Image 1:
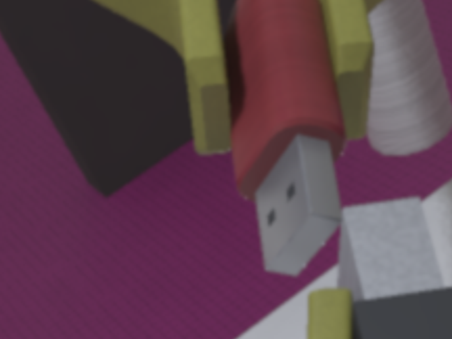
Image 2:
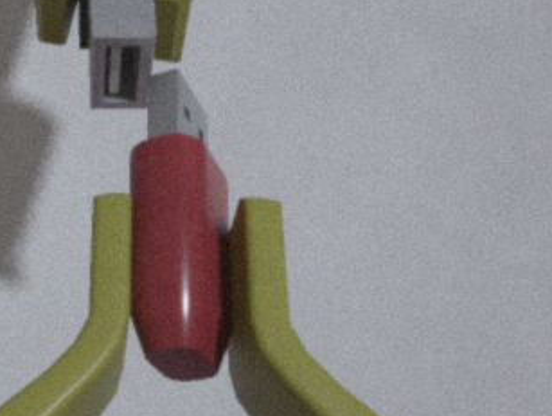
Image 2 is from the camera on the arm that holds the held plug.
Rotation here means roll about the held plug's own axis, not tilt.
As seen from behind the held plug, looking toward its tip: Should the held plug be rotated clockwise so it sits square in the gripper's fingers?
yes
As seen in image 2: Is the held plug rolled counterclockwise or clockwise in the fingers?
counterclockwise
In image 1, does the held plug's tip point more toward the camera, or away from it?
toward
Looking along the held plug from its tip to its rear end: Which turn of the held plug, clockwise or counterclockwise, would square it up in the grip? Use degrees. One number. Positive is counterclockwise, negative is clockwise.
+27
